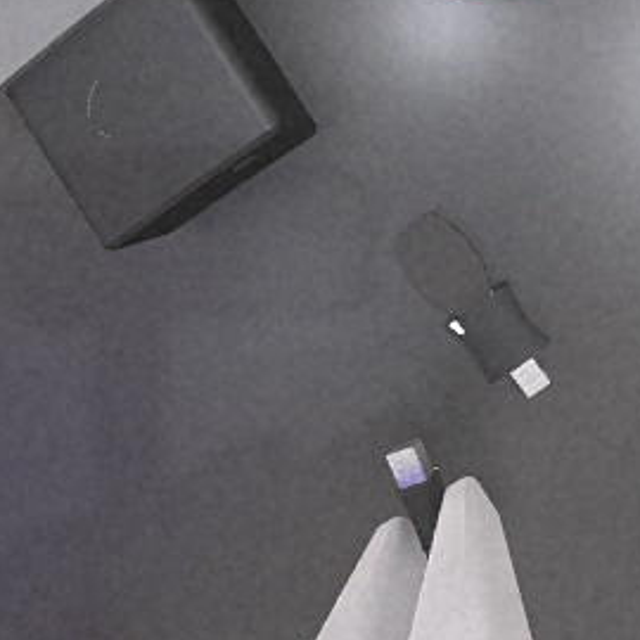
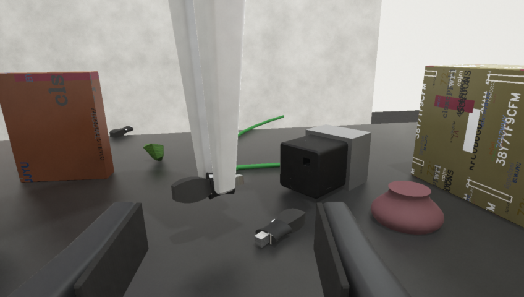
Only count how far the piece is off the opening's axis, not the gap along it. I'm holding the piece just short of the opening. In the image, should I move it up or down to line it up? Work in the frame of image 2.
down
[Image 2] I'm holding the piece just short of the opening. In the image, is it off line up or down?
up
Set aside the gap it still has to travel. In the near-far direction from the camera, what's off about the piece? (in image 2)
It's too far from the camera.
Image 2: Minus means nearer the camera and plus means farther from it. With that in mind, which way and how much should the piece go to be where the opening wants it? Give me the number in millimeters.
-1 mm
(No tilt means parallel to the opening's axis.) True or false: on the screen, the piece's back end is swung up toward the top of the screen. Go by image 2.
True
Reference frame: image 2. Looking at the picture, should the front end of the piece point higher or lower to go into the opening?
higher
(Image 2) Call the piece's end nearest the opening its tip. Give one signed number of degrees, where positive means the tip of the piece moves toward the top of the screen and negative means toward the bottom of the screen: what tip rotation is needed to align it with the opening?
7
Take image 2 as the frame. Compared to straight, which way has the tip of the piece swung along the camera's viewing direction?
Toward the camera
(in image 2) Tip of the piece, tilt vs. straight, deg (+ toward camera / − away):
7°
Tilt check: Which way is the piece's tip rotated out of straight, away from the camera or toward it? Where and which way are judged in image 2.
The tip is rotated 7° toward the camera.
